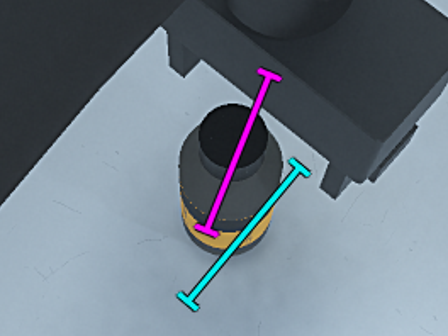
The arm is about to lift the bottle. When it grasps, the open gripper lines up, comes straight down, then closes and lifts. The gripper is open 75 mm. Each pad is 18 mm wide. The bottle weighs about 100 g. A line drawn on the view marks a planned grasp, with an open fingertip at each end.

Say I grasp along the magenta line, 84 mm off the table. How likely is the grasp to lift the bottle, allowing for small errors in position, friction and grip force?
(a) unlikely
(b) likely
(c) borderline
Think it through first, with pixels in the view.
Open fingertips: (206, 230) and (269, 74)
Way in: clear.
The fingers overlap it by 21 mm from their tips.
Width at the pads: 30 mm
Once gripped, the pads press on it about 30° from head-on.
Weight: about 100 g
Center of mass: (228, 184), 2 mm horizontally from the middle of where it's gripped
The pads can hold that.
Answer: b
